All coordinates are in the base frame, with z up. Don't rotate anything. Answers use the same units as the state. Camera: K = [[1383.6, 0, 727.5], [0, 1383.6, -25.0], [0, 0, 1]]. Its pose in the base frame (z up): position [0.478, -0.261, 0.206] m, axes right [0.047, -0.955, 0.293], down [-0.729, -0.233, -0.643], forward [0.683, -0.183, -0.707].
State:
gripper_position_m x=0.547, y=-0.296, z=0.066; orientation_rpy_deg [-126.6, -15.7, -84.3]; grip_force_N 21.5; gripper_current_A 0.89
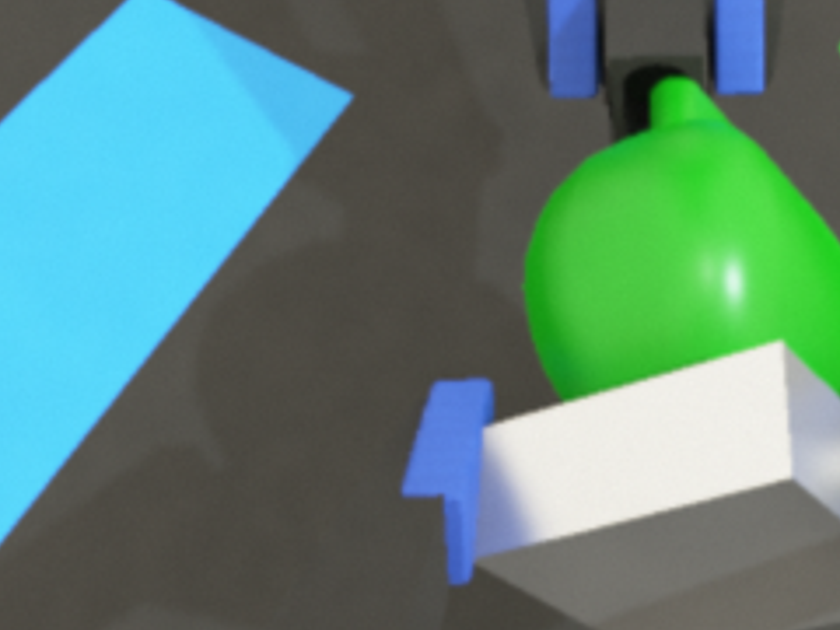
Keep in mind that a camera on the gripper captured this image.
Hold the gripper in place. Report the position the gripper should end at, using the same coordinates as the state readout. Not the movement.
x=0.547, y=-0.296, z=0.066
